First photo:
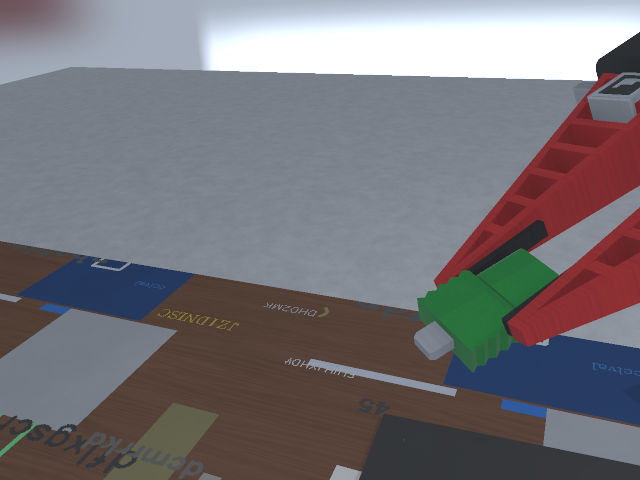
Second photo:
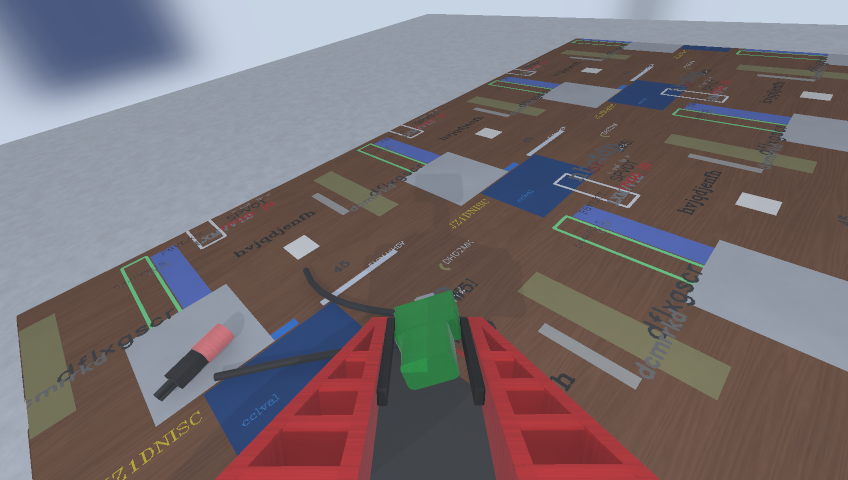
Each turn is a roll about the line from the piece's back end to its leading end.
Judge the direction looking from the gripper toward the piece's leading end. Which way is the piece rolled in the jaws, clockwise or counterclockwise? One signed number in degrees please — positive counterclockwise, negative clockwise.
19
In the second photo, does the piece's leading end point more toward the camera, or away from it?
away
